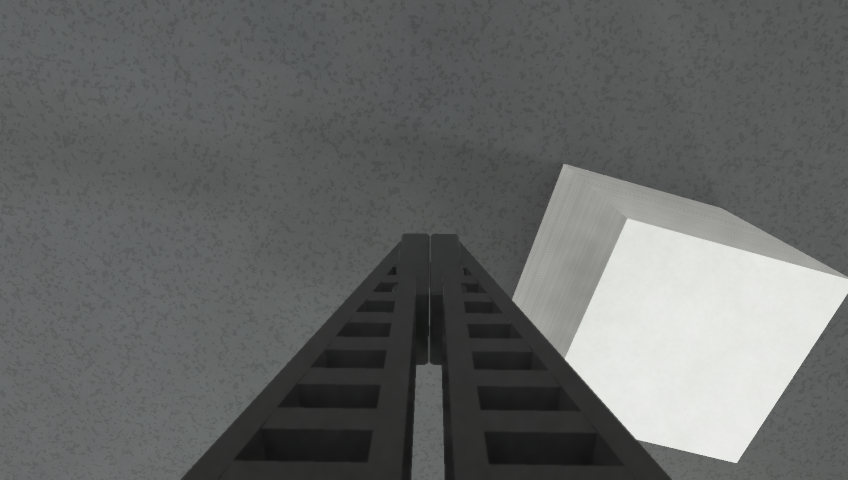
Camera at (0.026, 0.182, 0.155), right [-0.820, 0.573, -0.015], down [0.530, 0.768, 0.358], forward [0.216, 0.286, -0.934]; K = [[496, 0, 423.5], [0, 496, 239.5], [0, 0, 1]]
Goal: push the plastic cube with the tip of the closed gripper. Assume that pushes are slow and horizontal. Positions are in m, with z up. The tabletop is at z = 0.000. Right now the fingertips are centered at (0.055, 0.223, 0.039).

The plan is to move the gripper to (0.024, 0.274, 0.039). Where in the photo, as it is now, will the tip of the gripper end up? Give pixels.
(631, 343)

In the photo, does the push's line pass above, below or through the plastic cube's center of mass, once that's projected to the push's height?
Below it

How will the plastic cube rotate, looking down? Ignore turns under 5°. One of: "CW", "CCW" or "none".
CCW
